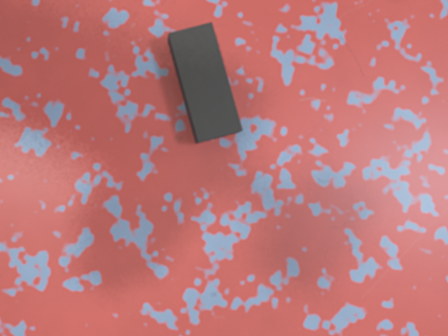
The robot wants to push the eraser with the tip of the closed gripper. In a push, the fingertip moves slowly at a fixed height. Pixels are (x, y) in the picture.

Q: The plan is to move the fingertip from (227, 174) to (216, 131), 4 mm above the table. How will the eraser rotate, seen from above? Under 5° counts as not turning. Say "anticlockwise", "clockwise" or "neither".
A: neither
